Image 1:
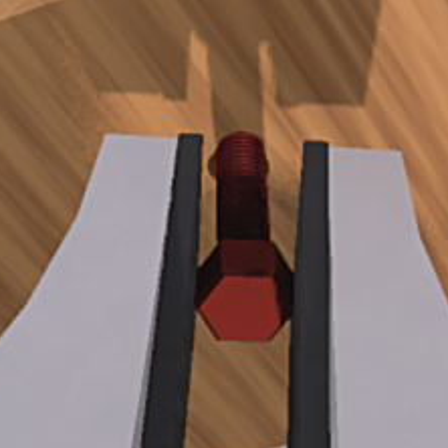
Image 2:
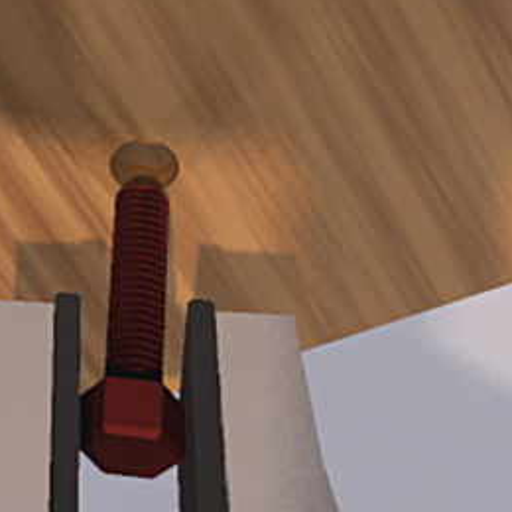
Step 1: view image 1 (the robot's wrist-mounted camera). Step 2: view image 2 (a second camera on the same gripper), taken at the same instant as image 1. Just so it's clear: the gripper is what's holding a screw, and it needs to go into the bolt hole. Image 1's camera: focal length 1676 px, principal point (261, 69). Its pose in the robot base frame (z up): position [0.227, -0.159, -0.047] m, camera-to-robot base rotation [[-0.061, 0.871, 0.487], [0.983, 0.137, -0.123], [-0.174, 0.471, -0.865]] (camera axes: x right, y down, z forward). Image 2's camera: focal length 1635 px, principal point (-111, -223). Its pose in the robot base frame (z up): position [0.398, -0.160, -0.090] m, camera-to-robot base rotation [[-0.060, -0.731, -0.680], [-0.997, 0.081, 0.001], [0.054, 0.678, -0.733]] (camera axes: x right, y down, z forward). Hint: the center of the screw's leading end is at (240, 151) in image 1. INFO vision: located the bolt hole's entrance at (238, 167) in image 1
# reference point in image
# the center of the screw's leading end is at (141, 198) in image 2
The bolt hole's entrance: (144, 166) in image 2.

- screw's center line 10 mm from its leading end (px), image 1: (243, 228)
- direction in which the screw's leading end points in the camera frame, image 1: [-0.03, -0.51, 0.86]
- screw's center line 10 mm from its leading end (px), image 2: (136, 325)
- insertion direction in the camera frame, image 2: [0.11, -0.46, 0.88]
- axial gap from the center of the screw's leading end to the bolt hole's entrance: 0.6 mm
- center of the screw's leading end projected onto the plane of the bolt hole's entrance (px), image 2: (141, 193)
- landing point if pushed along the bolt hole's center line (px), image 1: (240, 145)
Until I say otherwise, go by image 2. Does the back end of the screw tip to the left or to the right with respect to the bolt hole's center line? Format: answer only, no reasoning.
left
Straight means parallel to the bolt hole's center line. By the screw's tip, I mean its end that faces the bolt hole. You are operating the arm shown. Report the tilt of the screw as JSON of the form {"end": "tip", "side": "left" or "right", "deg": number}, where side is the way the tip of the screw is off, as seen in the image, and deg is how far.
{"end": "tip", "side": "right", "deg": 4}
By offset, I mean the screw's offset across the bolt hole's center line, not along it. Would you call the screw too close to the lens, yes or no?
No
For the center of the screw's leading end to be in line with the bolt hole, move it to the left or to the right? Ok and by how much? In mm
right, 0.3 mm
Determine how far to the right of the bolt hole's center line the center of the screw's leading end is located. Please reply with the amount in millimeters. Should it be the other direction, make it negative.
-0.3
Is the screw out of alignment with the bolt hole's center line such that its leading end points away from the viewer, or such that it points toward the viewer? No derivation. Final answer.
toward
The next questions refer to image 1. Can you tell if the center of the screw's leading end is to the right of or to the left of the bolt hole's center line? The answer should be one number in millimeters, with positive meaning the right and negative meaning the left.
0.1
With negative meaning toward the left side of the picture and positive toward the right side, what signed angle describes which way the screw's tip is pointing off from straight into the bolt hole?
-3°
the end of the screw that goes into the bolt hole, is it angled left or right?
left
